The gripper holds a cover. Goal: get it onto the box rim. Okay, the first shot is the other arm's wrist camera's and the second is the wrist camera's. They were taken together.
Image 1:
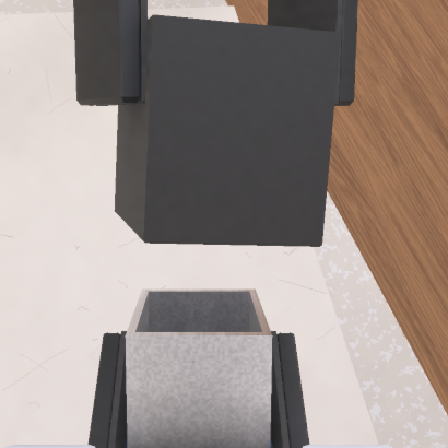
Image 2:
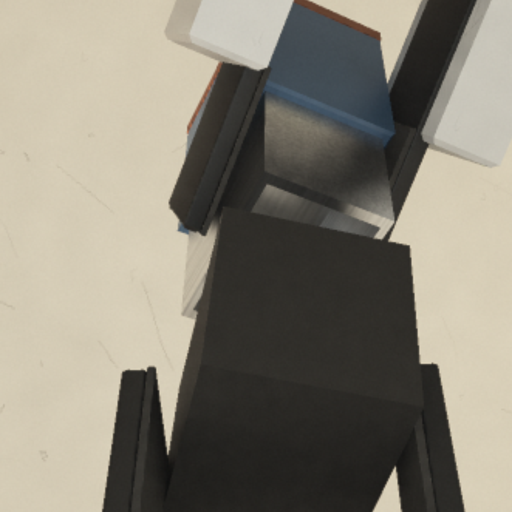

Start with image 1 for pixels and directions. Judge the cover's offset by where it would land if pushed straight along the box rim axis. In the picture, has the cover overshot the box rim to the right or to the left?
It has overshot to the right.

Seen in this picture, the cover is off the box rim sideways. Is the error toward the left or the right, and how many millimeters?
Toward the right, 1.1 mm

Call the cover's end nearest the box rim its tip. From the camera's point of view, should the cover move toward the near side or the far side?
Toward the far side.

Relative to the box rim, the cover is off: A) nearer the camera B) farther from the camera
A

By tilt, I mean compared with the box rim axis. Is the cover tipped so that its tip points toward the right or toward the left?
Its tip points toward the left.

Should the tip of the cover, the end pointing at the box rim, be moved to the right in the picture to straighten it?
Yes

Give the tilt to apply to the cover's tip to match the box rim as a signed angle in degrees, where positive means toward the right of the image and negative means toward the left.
+3°
